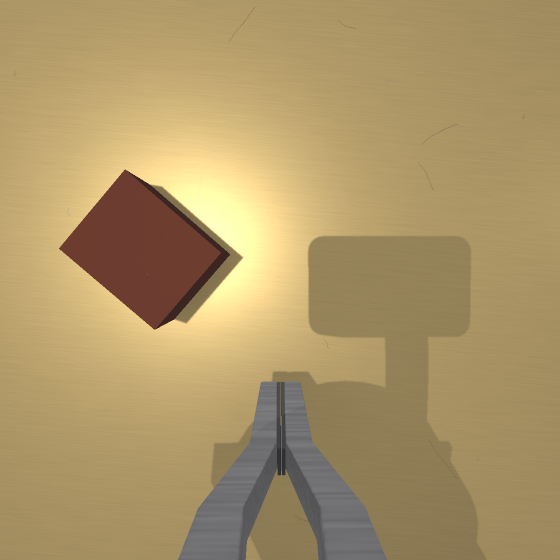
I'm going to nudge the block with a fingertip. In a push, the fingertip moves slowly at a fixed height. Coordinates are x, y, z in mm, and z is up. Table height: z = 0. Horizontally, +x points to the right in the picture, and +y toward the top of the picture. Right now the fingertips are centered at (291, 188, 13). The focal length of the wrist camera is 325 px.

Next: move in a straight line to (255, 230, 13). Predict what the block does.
It slides along with almost no turn.

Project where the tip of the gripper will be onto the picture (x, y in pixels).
(175, 277)
